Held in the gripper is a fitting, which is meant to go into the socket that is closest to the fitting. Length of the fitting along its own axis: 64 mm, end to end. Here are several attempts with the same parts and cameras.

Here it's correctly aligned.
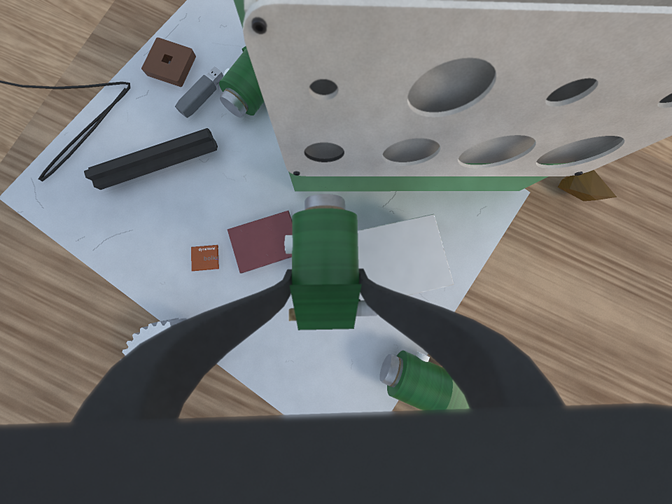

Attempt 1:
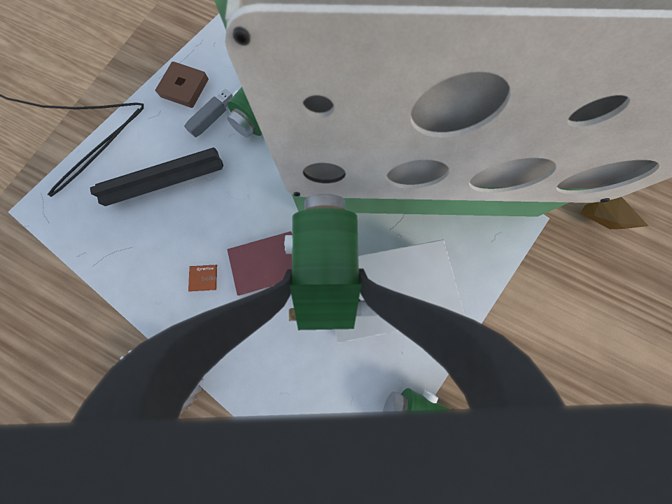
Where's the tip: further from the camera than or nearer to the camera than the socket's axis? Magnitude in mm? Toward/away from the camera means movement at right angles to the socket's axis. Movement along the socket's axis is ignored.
7.0 mm further

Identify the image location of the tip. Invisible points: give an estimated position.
(324, 200)

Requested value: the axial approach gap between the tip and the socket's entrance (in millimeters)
11.2

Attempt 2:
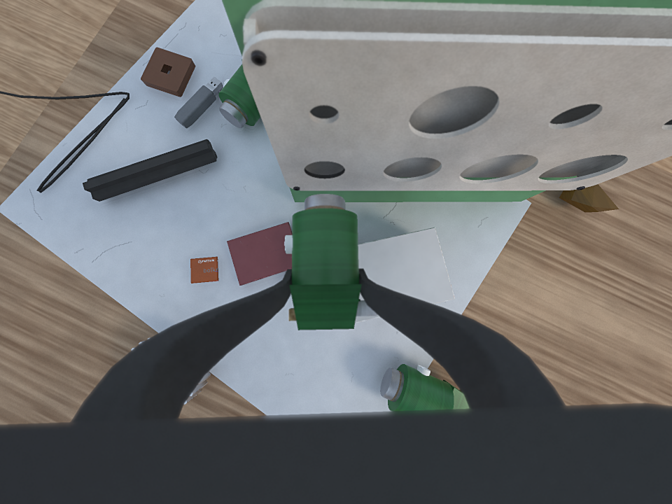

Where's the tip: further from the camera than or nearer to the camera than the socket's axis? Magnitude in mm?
0.0 mm

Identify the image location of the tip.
(324, 200)

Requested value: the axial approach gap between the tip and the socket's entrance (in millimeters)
16.2

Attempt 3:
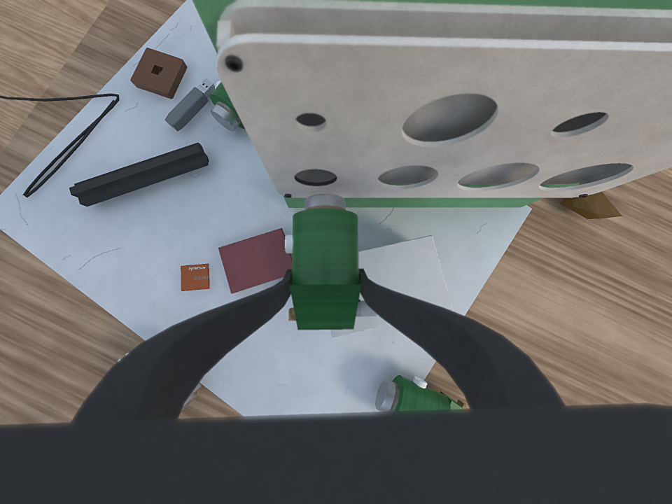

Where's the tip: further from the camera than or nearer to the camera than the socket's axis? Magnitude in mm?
5.1 mm further

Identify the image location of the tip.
(325, 200)

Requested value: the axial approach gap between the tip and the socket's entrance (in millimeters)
9.8
